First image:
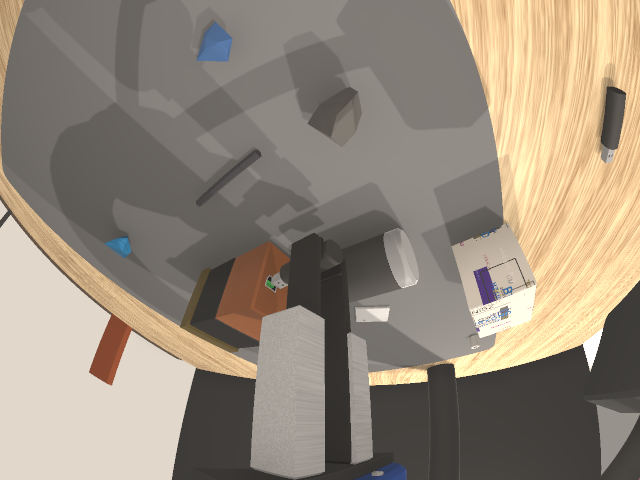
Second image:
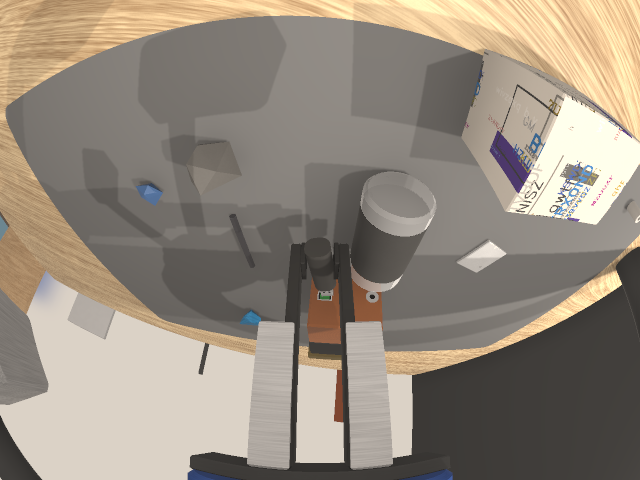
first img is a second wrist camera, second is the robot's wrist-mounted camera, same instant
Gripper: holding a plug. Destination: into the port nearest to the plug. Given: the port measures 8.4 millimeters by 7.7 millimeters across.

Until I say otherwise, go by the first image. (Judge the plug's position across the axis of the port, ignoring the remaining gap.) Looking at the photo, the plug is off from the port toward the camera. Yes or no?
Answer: No

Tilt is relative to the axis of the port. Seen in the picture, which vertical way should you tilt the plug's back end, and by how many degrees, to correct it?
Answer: Down, 5°

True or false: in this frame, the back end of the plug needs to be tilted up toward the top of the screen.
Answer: False

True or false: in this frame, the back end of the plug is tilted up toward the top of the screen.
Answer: True

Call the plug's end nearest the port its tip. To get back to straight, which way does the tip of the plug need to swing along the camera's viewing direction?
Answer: Toward the camera

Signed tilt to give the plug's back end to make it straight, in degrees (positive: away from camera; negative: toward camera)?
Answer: +5°
